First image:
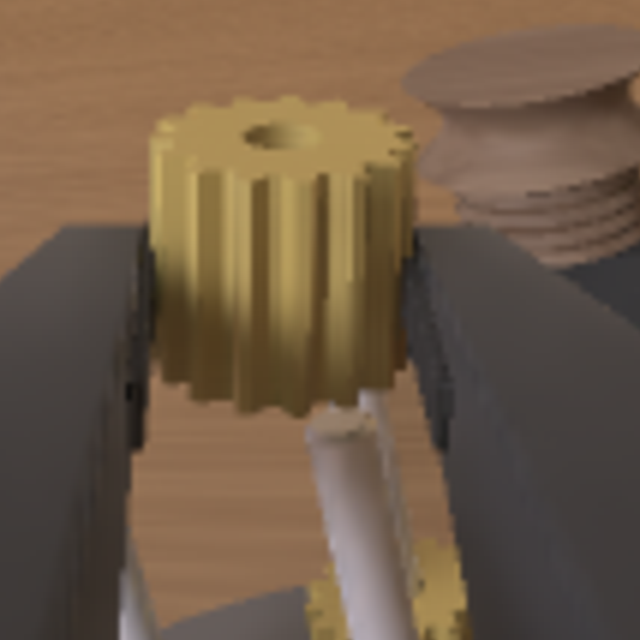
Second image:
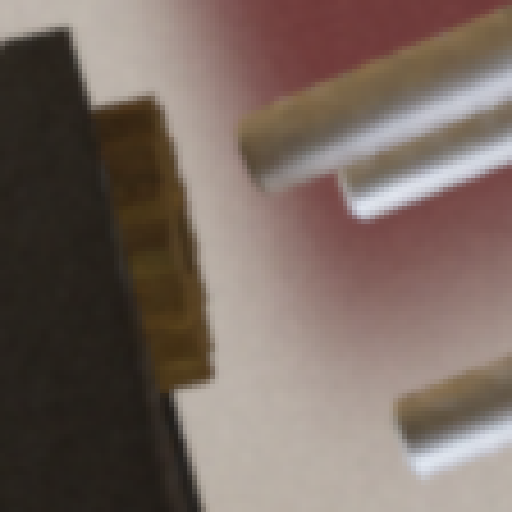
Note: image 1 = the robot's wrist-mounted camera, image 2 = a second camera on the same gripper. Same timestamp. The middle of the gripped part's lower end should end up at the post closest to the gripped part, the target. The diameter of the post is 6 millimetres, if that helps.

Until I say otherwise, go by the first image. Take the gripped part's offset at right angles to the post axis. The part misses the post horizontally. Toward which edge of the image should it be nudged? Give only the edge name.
right
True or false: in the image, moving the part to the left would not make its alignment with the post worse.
False
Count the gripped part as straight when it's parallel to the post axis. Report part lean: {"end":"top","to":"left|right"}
{"end":"top","to":"right"}
